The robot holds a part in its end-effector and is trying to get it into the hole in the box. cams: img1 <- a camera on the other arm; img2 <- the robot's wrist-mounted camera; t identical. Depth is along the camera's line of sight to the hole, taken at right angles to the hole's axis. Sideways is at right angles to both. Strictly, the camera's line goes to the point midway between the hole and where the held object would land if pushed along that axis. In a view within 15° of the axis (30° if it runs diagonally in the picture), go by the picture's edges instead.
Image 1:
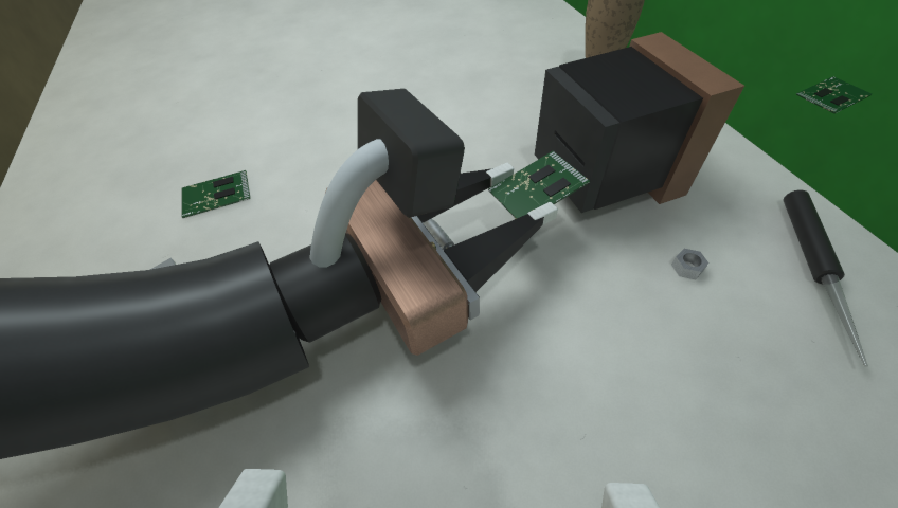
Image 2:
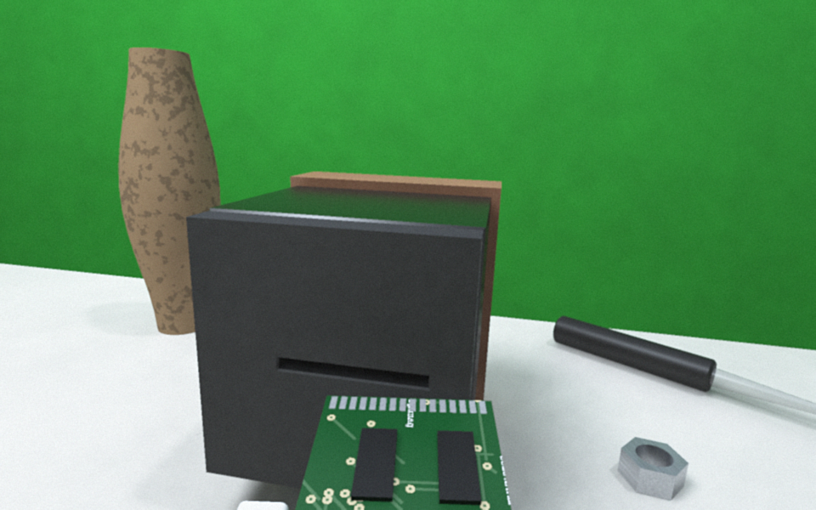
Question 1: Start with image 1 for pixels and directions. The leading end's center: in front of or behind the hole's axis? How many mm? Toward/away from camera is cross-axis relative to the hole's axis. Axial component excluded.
In front, 9.7 mm

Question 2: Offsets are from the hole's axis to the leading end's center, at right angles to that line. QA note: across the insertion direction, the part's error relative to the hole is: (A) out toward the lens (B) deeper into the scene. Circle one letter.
A

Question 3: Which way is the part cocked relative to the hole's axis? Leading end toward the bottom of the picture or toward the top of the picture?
Up

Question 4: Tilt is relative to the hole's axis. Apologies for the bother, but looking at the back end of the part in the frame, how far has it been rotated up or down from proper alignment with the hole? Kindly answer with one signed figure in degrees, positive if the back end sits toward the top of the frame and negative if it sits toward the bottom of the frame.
-13°
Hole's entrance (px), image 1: (568, 148)
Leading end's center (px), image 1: (570, 166)
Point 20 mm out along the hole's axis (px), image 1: (540, 156)
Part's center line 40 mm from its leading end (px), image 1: (516, 198)
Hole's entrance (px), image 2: (351, 373)
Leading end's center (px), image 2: (408, 400)
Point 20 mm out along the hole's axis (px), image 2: (319, 423)
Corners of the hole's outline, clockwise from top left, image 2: (277, 357), (428, 376), (428, 388), (278, 369)
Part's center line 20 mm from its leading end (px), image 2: (405, 480)
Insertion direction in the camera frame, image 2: [0.19, -0.24, 0.95]
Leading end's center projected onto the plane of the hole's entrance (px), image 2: (414, 384)
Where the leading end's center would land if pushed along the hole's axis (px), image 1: (580, 163)
